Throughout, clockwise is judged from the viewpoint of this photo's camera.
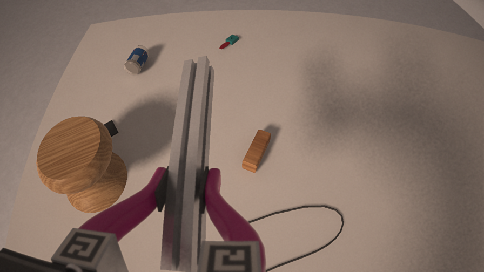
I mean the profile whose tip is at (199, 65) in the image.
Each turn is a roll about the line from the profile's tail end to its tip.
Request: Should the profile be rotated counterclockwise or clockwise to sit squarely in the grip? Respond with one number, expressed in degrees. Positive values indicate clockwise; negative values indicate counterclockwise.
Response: 15
